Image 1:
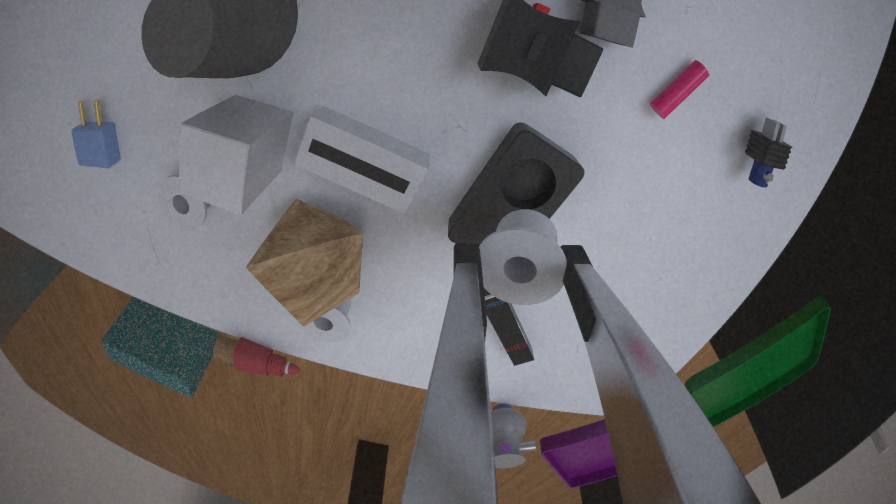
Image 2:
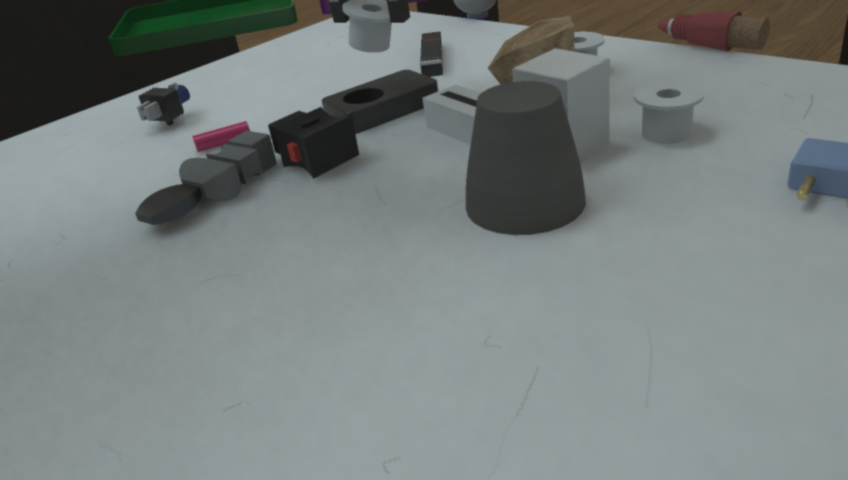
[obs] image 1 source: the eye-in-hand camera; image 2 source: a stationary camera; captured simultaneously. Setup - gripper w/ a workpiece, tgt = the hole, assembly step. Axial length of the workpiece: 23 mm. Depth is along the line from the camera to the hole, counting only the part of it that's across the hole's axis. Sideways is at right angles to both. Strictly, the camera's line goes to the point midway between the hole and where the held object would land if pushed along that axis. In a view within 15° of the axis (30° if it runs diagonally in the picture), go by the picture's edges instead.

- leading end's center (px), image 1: [526, 236]
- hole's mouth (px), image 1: [528, 184]
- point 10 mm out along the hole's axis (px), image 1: [532, 194]
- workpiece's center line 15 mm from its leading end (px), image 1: [522, 257]
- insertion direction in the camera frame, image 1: [0.02, -0.58, 0.82]
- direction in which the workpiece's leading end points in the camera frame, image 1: [0.27, -0.57, 0.77]
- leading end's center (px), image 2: [369, 44]
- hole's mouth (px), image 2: [363, 95]
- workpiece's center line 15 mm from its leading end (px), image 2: [370, 20]
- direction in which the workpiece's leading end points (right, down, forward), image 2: [-0.11, 0.79, 0.60]
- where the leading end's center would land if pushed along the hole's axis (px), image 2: [377, 90]
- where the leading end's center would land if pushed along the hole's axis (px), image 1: [516, 202]

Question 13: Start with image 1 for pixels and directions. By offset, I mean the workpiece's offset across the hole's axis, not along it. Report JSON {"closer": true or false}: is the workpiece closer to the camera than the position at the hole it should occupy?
{"closer": false}

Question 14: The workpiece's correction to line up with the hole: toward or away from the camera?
Toward

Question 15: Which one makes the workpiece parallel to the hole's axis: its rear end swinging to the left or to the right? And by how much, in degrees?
14 degrees right

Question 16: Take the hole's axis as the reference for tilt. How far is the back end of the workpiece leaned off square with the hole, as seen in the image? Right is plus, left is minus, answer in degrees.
-14°

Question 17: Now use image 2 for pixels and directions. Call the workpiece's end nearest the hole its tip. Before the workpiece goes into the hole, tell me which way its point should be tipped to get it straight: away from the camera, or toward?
Toward

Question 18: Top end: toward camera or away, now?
toward
